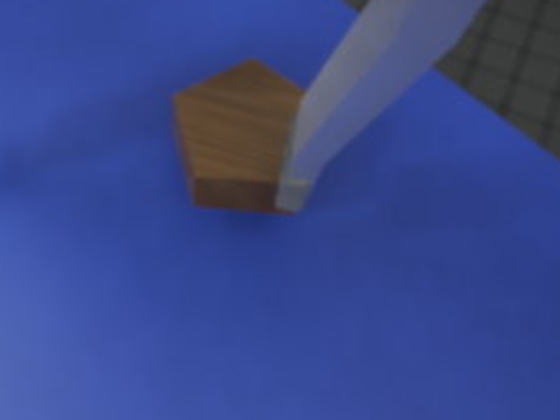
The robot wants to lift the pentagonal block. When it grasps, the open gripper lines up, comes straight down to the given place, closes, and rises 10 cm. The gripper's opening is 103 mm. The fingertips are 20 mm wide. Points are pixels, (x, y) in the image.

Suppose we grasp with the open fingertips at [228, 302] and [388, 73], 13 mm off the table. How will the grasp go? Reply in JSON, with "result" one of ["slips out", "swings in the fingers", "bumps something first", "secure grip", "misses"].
{"result": "secure grip"}
